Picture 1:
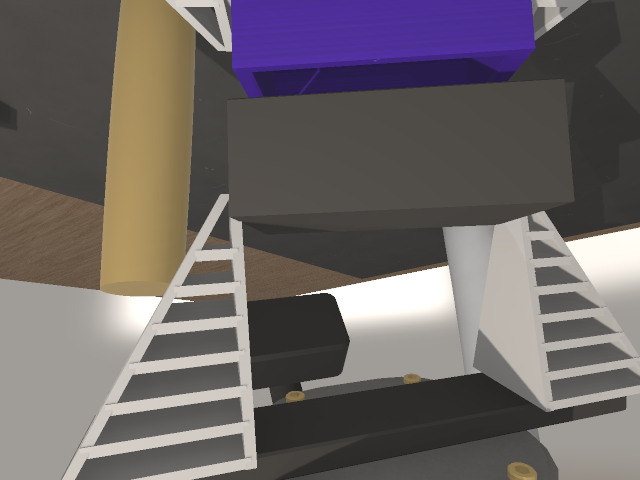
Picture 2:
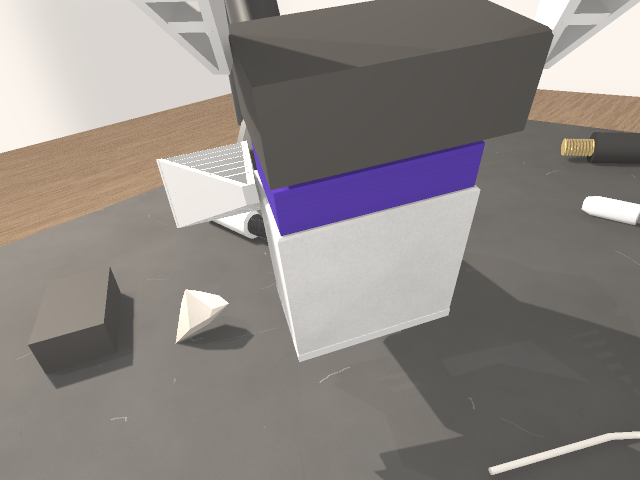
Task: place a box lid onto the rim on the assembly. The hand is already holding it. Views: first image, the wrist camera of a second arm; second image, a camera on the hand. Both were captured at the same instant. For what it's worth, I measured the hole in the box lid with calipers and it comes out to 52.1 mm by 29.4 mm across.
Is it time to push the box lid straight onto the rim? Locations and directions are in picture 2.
Not yet. Move the box lid 3 mm to the left and 2 mm away from the viewer. Then slide it straight on.
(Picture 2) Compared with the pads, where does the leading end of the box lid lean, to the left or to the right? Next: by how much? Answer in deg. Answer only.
2° right
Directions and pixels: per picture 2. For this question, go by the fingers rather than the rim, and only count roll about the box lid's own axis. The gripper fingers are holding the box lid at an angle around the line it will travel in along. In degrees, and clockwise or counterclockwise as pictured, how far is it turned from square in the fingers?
18 degrees, counterclockwise
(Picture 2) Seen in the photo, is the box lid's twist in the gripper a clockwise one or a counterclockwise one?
It's a counterclockwise twist.
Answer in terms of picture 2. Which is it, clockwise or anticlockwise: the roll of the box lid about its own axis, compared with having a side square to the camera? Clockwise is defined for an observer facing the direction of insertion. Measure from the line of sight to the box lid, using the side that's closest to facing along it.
anticlockwise
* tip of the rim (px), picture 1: [374, 94]
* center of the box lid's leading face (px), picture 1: [382, 123]
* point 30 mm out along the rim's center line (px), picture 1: [381, 240]
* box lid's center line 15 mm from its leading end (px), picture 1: [386, 193]
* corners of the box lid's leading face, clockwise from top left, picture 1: [227, 98], [564, 77], [492, 141], [265, 153]
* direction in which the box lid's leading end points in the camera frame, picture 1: [-0.04, -1.00, 0.08]
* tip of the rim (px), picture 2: [360, 136]
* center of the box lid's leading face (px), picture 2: [372, 121]
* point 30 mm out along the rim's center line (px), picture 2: [362, 1]
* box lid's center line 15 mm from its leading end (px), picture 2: [374, 56]
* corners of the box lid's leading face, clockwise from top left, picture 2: [241, 113], [444, 73], [523, 131], [270, 191]
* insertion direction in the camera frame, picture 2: [0.06, 0.71, 0.70]
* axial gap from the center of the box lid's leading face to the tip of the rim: 5 mm
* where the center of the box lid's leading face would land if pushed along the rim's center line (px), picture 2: [371, 141]
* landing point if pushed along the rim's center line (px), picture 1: [381, 100]
